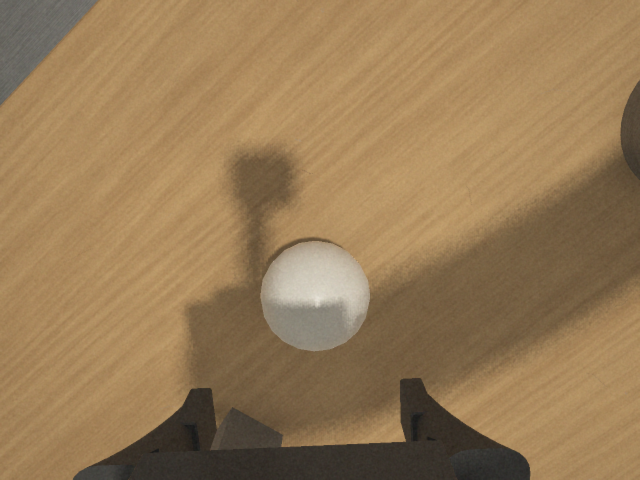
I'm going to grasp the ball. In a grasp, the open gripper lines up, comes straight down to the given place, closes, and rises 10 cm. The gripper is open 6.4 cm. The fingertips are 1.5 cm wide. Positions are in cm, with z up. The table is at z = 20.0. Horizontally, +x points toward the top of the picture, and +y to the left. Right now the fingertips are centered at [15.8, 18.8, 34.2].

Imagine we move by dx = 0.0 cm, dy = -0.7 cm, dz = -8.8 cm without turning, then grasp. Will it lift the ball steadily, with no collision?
No

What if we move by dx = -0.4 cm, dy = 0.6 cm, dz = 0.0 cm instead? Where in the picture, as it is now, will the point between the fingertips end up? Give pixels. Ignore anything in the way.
[290, 416]

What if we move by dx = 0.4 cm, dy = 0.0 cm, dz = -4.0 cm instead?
[310, 341]

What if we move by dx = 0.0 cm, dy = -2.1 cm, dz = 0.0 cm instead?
[367, 405]

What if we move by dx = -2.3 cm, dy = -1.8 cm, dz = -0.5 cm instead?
[356, 452]

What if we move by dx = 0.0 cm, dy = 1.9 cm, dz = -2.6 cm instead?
[261, 365]

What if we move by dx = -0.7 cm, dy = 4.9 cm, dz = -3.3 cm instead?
[194, 372]
